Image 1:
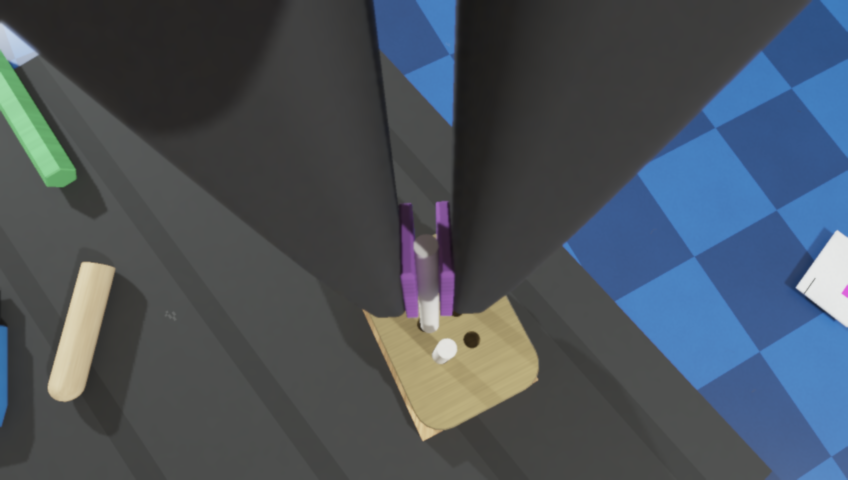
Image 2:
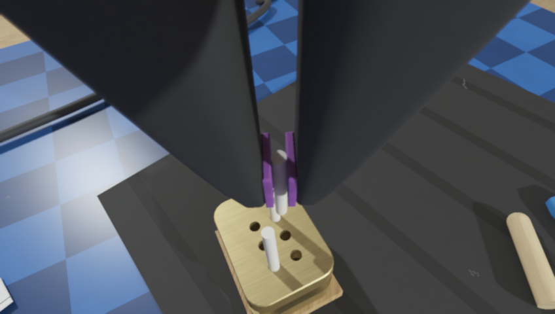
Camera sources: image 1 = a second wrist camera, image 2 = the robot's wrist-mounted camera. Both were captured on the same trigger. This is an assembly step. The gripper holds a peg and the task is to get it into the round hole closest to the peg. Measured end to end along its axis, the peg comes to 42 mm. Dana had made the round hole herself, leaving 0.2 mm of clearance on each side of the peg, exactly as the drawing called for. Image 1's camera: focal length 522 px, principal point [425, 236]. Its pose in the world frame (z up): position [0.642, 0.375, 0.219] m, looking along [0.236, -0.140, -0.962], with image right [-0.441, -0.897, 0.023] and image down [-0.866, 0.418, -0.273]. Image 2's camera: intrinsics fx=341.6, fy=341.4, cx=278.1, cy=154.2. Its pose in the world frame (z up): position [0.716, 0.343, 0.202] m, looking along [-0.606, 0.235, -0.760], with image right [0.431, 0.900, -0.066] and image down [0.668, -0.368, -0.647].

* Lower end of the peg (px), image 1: [429, 324]
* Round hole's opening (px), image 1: [425, 323]
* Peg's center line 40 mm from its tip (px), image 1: [426, 250]
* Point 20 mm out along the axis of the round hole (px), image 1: [427, 314]
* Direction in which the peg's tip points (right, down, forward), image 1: [0.02, 0.47, 0.88]
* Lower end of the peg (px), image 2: [281, 209]
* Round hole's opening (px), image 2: [285, 235]
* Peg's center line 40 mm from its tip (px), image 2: [278, 160]
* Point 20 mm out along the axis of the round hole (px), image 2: [282, 209]
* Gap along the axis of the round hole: 16.4 mm
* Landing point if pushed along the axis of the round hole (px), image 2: [283, 230]
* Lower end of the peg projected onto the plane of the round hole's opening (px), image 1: [427, 331]

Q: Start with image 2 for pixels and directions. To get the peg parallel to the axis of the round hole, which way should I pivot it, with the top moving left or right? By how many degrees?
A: Left, 1 deg

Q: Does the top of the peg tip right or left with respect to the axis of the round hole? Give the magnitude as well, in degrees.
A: Right, 1 deg

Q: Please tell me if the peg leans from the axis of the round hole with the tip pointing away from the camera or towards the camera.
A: Away

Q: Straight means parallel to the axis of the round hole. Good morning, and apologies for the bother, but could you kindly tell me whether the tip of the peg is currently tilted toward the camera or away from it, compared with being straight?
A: Away

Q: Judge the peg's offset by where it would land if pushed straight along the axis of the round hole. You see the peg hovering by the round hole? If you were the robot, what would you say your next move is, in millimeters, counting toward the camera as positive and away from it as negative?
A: +2.1 mm

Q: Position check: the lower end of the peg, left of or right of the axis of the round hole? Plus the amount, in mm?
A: Left, 0.5 mm
